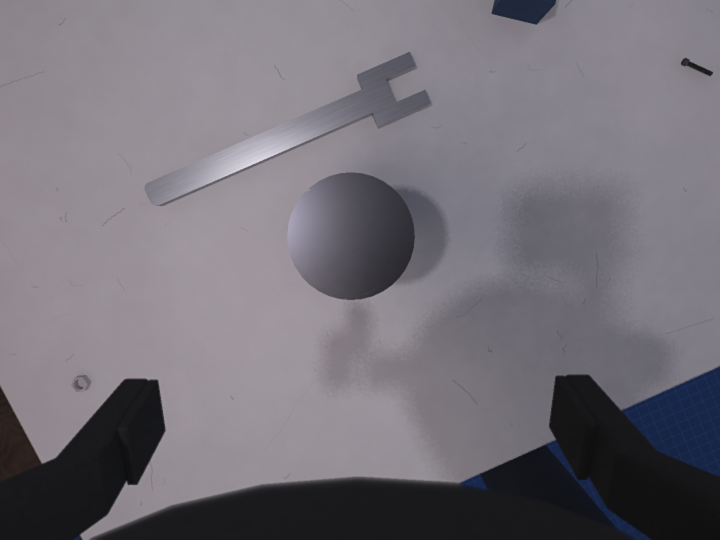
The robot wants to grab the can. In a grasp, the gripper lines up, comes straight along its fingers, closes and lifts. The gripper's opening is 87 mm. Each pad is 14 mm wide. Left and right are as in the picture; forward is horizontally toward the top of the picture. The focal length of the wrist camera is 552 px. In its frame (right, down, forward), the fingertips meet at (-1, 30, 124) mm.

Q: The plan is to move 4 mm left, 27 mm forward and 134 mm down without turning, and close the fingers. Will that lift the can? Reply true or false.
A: true

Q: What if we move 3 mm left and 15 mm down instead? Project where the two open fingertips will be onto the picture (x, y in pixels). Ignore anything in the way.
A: (172, 385) and (518, 381)

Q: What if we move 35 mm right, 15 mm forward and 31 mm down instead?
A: (327, 316) and (640, 313)
